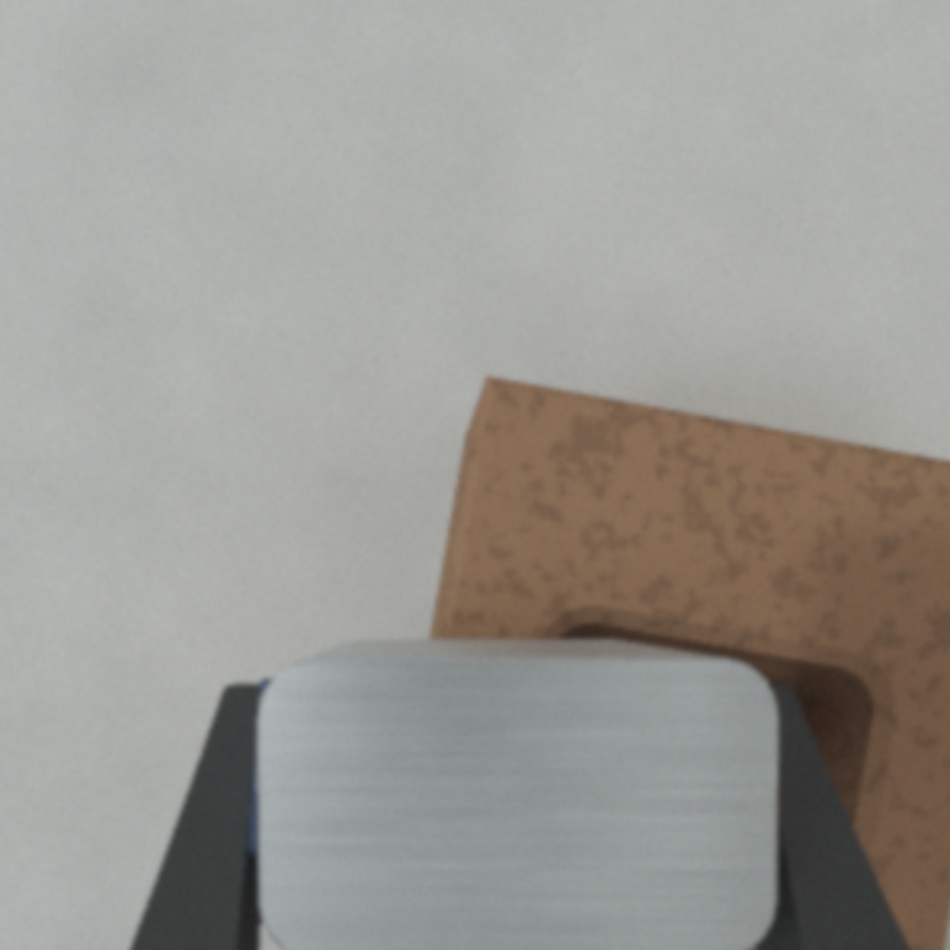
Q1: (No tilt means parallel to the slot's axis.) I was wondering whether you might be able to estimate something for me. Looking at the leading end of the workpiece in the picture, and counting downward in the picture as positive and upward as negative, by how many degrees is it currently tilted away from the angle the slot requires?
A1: -3°
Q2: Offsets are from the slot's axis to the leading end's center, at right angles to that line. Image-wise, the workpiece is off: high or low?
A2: High
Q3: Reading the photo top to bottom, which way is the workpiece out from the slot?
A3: Toward the top
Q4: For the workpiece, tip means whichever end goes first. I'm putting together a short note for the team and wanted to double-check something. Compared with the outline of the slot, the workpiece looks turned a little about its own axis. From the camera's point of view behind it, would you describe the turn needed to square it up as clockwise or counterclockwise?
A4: Clockwise
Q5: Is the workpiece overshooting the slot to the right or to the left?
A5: left
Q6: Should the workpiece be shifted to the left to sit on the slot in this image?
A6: No
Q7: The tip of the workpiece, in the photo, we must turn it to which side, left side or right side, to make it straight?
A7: left
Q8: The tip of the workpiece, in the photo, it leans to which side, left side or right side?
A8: right
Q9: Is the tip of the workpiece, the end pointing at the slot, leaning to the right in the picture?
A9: Yes
